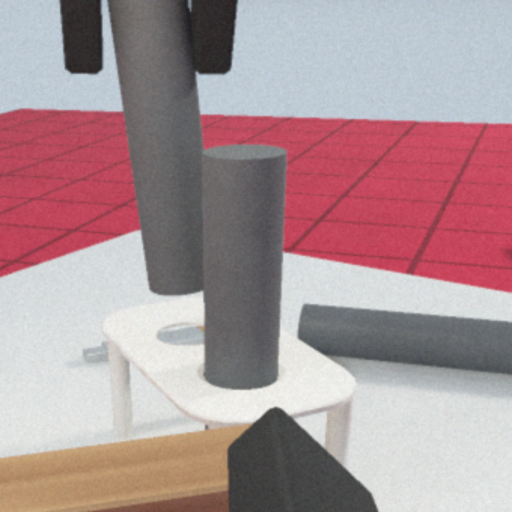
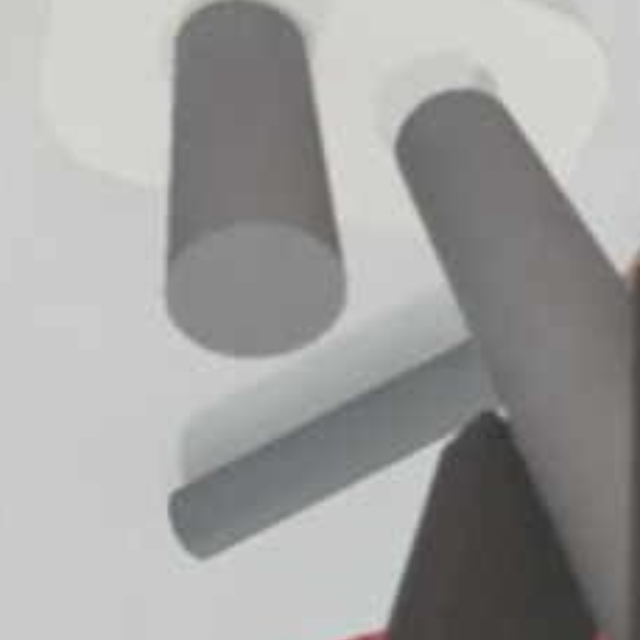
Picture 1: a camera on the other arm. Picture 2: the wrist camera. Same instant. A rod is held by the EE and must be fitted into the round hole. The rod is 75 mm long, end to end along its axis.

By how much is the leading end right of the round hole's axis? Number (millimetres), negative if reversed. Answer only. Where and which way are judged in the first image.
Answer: -1.2
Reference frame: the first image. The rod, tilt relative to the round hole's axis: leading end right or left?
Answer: Right
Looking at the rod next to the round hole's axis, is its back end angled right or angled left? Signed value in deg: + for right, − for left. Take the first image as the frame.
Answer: -6
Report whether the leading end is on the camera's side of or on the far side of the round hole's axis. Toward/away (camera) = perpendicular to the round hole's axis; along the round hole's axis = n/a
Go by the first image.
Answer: Camera's side
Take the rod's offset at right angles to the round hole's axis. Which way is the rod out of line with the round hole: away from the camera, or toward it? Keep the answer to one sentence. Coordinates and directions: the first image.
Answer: It is out of line toward the camera.
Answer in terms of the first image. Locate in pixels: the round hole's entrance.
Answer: [189, 330]
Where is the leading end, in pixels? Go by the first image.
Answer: [183, 283]
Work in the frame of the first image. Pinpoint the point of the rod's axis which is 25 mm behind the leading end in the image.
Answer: [168, 167]
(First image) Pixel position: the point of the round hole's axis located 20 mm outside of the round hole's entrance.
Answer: [187, 244]
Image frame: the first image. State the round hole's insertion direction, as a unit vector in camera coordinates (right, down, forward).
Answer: [0.02, 0.87, 0.49]
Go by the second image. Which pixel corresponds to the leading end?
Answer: [457, 146]
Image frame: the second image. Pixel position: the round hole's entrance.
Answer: [444, 112]
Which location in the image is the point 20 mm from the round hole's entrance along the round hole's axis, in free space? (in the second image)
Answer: [475, 200]
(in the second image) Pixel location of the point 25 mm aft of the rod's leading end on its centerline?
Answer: [520, 259]
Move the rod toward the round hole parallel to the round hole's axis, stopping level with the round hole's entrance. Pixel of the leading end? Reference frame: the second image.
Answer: [440, 97]
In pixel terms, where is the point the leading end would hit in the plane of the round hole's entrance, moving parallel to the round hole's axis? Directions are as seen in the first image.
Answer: [184, 334]
